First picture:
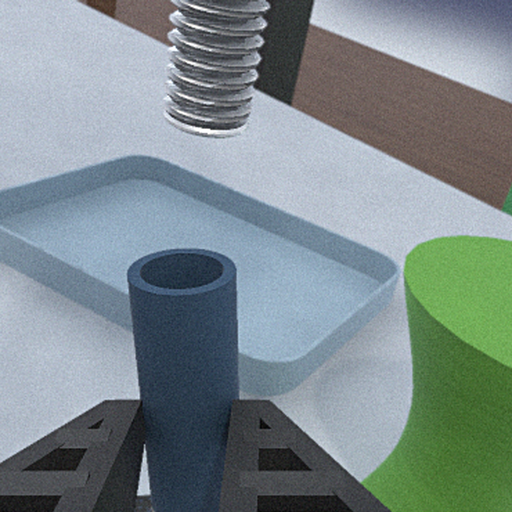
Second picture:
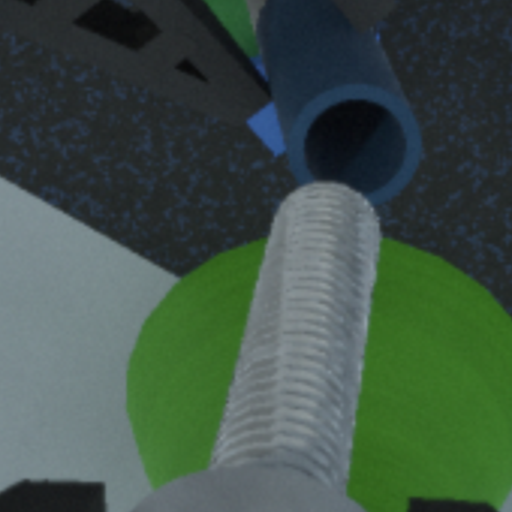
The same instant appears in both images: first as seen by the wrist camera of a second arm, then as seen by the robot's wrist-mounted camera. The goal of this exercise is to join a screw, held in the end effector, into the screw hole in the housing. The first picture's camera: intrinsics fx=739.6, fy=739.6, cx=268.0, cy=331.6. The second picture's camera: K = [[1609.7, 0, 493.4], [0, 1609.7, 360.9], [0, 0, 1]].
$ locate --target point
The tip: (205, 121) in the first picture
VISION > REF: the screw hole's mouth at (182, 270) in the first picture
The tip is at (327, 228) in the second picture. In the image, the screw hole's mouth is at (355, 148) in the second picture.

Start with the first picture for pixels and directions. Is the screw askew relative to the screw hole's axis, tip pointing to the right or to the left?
Left

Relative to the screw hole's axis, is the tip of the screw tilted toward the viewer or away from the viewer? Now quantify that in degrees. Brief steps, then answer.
If it were straight, the screw would be seen about 76° from end-on
It's seen about 69° from end-on
Its rear end leans 76 - 69 = 7° toward the viewer, so its tip points away from the viewer
=> 7° away

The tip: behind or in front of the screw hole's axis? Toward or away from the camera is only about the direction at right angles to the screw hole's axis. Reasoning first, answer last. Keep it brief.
The first picture: tip at (205, 121), screw hole at (182, 270)
The second picture: tip at (327, 228), screw hole at (355, 148)
Let g be the gap along the axis, d the offset away from the first picture's camera, and s the offset to the right in the first picture
s ≈ 3.0 mm
In the first picture it looks 13.0 mm out along the axis: 0.9 g + 0.43 d - 0.01 s = 13.0
In the second picture it looks 4.8 mm out along the axis: 0.39 g + 0.84 d + 0.38 s = 4.8
Solving: g = 15.9 mm, d = -3.0 mm
=> In front

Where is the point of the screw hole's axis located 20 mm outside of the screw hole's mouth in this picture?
(168, 65)

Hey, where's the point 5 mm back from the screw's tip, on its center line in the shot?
(212, 64)

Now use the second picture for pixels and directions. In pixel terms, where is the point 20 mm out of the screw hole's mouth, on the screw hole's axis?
(393, 251)

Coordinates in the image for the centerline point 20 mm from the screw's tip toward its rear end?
(300, 365)

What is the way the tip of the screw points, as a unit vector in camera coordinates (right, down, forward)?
[0.00, -0.50, 0.86]

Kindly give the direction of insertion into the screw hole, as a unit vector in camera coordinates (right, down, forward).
[-0.21, -0.49, 0.85]

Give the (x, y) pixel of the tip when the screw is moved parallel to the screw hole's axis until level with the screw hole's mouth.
(304, 148)

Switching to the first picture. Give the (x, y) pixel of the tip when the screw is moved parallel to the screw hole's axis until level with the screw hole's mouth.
(212, 281)
